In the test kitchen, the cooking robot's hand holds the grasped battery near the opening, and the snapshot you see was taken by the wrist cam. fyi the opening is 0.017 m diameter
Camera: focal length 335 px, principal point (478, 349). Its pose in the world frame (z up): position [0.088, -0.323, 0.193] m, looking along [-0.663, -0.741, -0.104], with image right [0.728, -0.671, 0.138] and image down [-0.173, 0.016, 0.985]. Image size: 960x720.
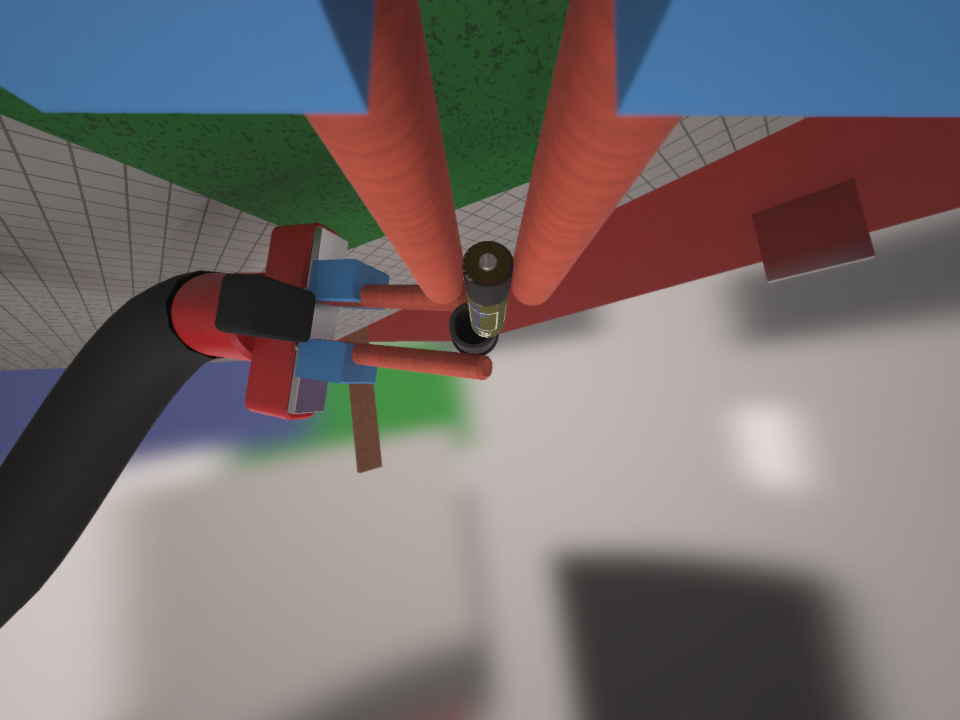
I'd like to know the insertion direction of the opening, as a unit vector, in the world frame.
[-0.66, -0.75, 0.00]

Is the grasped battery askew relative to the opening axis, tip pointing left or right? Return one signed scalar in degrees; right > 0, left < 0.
0

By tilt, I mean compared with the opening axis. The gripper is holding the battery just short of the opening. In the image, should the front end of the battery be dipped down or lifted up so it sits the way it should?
up

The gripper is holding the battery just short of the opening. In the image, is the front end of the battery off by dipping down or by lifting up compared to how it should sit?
down

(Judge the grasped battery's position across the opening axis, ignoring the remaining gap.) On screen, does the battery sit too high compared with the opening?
Yes

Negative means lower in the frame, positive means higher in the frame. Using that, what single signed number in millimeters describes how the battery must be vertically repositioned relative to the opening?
-0.7 mm

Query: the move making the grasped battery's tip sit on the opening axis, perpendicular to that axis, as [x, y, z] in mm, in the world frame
[-4.7, 4.2, -0.2]

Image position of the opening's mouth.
(473, 324)

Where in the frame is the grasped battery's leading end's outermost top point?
(487, 305)

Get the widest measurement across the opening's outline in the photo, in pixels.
39 px

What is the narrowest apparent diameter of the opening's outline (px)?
38 px

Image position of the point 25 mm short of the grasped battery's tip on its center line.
(487, 298)

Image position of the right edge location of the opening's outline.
(492, 324)

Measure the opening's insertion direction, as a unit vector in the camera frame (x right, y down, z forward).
[0.02, 0.10, 0.99]

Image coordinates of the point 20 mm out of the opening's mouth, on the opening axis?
(471, 315)

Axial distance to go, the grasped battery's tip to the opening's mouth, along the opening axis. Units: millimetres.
Can't tell exactly when looking along the axis: about 0 to 14 mm. A look from the side would help.

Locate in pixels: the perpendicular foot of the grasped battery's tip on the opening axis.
(472, 323)

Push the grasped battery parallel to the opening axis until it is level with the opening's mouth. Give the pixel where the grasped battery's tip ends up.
(487, 323)
